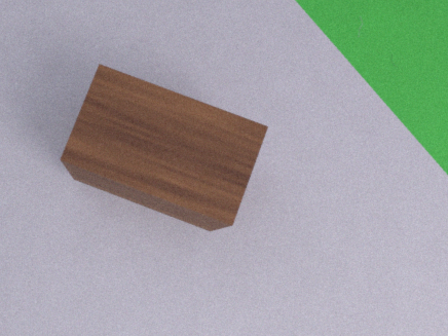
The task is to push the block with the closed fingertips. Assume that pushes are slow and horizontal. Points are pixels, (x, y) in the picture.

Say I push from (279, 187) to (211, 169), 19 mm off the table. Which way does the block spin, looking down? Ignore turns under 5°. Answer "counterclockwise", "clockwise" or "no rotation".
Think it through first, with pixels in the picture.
In the picture, it goes mostly left.
The center of mass is at (160, 156).
The push's line passes through the center of mass.
Pushing left, through the center of mass, slides it with almost no turn.
Answer: no rotation
